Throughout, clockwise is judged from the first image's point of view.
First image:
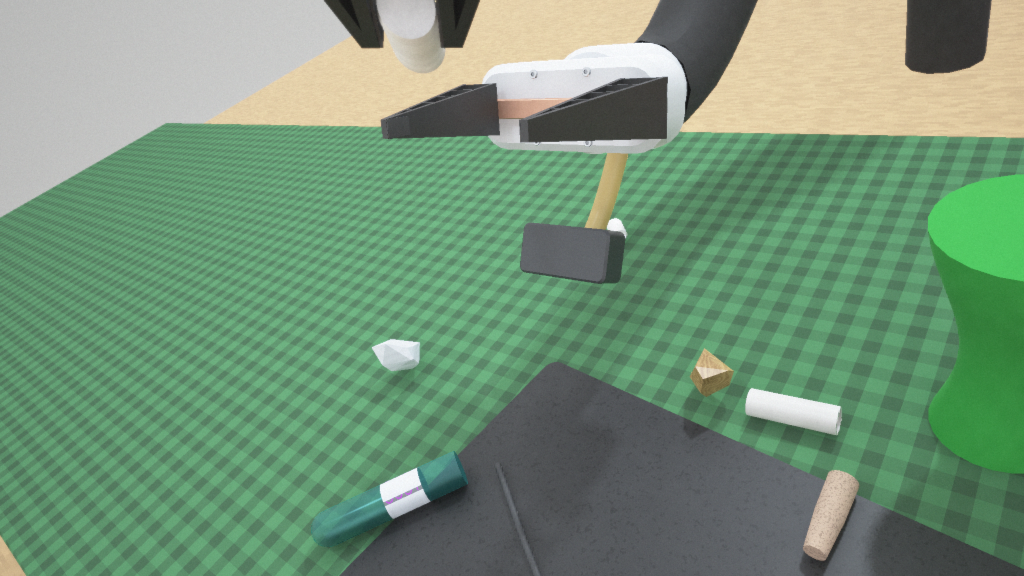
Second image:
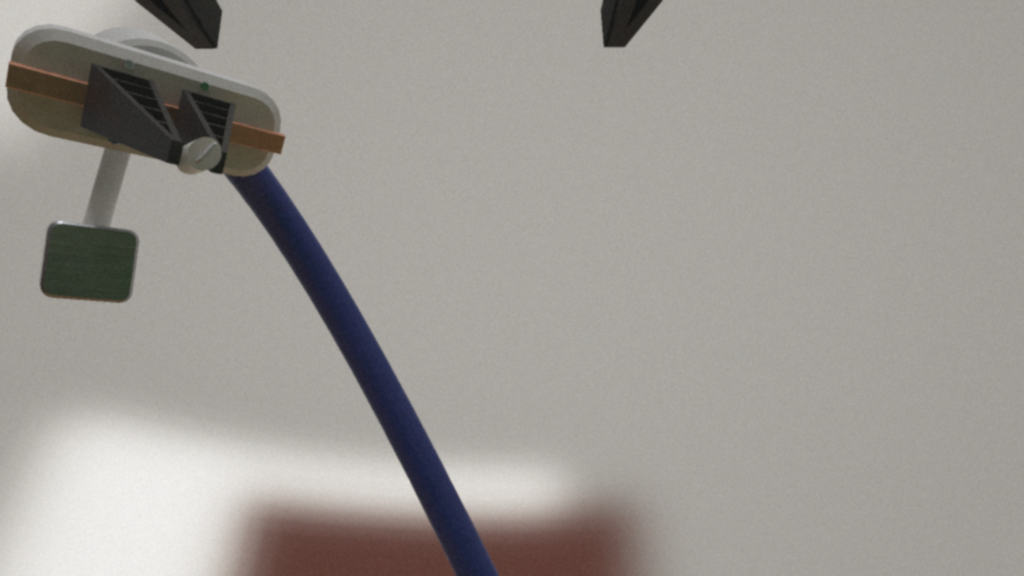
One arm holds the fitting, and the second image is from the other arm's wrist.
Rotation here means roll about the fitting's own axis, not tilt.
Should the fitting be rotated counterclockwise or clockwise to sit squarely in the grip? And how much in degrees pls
clockwise, 31.3°
